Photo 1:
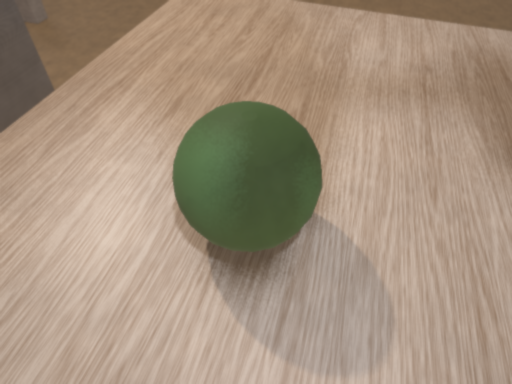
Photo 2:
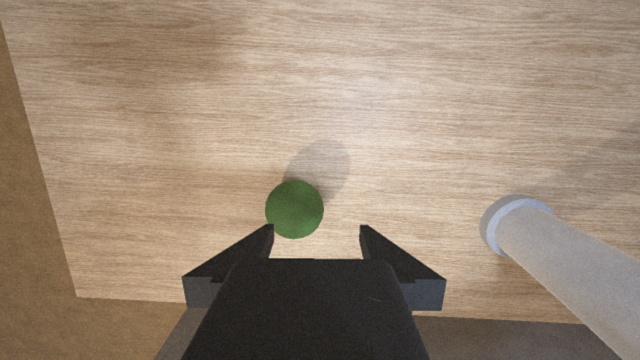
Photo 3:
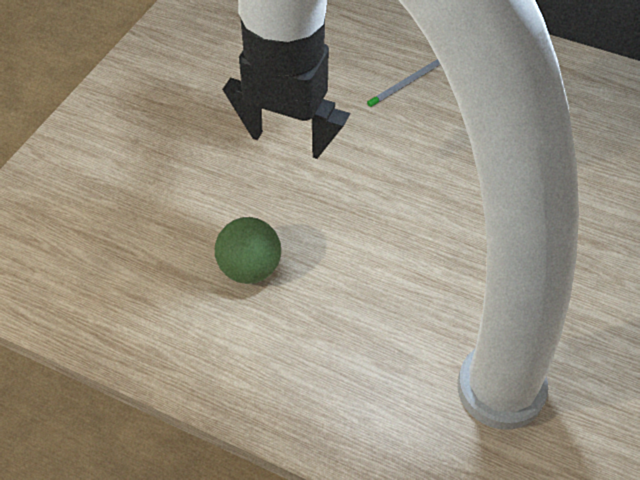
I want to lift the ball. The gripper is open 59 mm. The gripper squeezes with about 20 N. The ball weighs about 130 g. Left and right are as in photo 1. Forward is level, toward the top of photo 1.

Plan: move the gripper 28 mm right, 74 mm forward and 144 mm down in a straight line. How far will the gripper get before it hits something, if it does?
All the way
